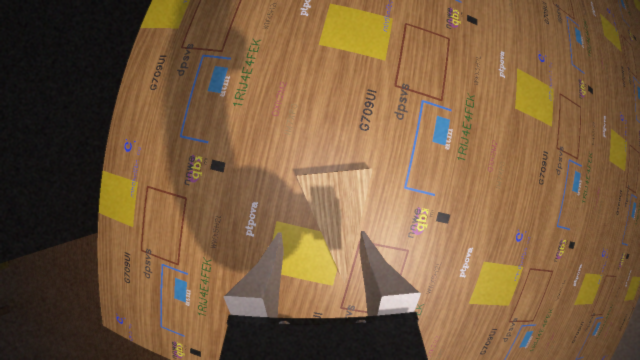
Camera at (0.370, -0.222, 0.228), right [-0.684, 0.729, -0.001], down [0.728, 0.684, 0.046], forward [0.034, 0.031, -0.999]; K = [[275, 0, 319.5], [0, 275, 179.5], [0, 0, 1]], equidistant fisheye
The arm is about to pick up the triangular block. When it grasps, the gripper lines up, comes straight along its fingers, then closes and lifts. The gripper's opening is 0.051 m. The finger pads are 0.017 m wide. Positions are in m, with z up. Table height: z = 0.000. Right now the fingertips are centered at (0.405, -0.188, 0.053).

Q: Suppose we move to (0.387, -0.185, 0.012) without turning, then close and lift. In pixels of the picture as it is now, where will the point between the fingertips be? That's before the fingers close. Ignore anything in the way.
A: (339, 214)

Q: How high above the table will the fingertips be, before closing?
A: 0.012 m

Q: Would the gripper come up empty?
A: Yes

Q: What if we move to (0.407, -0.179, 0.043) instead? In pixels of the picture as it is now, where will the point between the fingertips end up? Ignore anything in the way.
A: (329, 248)

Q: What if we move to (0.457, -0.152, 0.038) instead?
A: (309, 312)
